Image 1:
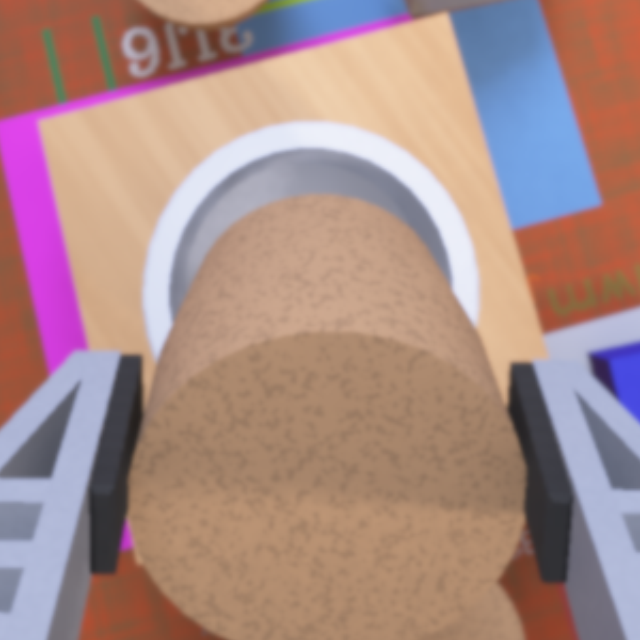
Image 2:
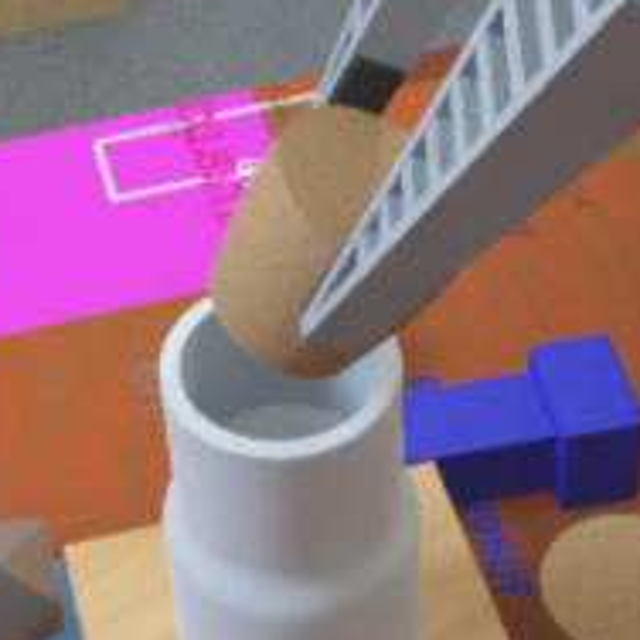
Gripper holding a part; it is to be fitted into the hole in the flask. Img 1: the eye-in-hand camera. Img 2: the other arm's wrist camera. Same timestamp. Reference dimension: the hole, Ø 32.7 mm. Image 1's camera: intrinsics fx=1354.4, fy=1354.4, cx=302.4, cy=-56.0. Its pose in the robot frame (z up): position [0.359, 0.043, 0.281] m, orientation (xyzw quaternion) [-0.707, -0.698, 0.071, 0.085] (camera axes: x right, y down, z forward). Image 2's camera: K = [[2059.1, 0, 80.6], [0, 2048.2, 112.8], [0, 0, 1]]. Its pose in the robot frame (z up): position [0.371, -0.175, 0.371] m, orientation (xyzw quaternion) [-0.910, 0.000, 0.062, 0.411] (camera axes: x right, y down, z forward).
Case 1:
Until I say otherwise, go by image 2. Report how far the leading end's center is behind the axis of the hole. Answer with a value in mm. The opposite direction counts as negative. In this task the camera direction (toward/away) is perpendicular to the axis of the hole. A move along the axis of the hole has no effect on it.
+0.3
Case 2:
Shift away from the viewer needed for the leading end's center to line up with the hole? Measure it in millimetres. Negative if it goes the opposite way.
-0.3
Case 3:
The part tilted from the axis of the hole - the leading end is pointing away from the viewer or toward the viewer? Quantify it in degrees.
away, 1 degree
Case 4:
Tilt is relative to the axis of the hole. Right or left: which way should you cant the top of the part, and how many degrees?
Left, 31 degrees
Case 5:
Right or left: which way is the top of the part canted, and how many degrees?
Right, 31 degrees
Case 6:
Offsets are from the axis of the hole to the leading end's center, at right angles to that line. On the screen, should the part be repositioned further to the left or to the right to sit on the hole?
It should be repositioned further to the left.
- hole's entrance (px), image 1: (311, 291)
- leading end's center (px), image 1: (317, 305)
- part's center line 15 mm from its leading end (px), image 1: (322, 395)
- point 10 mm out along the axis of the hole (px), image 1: (313, 293)
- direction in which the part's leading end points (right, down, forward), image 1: [-0.02, -0.32, 0.95]
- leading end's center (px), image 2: (283, 310)
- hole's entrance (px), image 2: (279, 362)
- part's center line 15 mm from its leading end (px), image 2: (330, 251)
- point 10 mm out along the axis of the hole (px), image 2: (276, 320)
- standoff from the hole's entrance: 11.8 mm
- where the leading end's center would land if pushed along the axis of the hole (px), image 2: (287, 360)
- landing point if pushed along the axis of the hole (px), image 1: (314, 301)
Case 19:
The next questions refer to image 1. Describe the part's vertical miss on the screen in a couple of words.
Too far down
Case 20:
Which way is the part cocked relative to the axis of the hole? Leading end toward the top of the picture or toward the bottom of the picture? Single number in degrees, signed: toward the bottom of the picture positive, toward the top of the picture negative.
-31
